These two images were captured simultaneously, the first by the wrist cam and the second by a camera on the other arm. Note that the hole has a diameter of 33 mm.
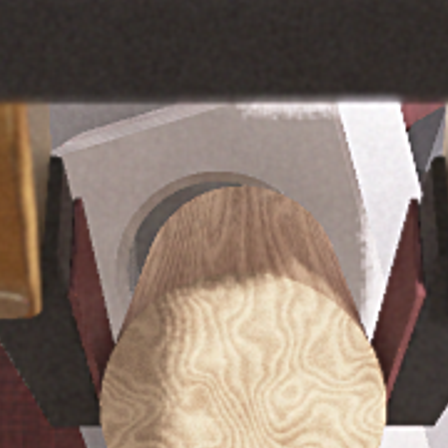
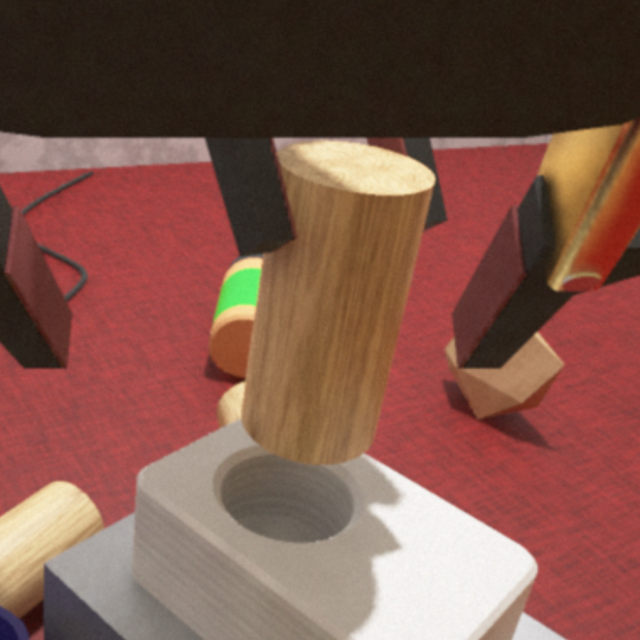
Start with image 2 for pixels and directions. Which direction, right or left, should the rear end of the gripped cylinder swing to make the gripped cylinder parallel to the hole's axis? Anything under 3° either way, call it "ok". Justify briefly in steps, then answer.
Tip at (307, 421)
50 mm back along its center line: (344, 226)
If it were straight, that would be at (342, 224)
The difference has a component of 1.8 px right
At about 4.8 px/mm, that's 1.8 / 4.8 = 0.4 mm
Its rear end leans asin(0.4 / 50) = 0° that way
=> ok
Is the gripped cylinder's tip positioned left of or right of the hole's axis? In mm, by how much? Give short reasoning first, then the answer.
Tip at (307, 421), hole at (288, 489)
Gap along the axis ≈ 17.4 mm
Pushed straight in, it lands at (297, 480)
Its miss has a component of 7.2 px right
Scale that way ≈ 4.1 px/mm
Offset = 7.2 / 4.1 = 1.8 mm
=> 1.8 mm right
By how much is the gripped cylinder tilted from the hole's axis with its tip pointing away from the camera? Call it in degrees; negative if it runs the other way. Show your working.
If it were straight, the gripped cylinder would be seen about 57° from end-on
It's seen about 55° from end-on
Its rear end leans 57 - 55 = 2° closer to the camera, so its tip points farther from the camera
=> 2
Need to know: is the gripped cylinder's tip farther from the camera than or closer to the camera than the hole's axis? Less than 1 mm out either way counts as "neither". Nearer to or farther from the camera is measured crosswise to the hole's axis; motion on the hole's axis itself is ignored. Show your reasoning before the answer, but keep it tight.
Tip at (307, 421), hole at (288, 489)
Gap along the axis ≈ 17.4 mm
Pushed straight in, it lands at (297, 480)
Its miss has a component of 10.8 px farther from the camera
Scale that way ≈ 2.55 px/mm
Offset = 10.8 / 2.55 = 4.2 mm
=> farther
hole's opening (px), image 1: (218, 274)
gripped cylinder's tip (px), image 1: (241, 283)
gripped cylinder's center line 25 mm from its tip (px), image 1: (242, 322)
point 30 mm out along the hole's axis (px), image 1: (216, 313)
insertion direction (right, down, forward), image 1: [0.00, -0.27, 0.96]
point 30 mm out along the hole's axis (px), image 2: (306, 384)
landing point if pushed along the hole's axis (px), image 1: (240, 263)
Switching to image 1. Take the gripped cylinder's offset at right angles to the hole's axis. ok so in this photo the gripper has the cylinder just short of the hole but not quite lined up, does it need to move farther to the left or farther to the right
farther to the left
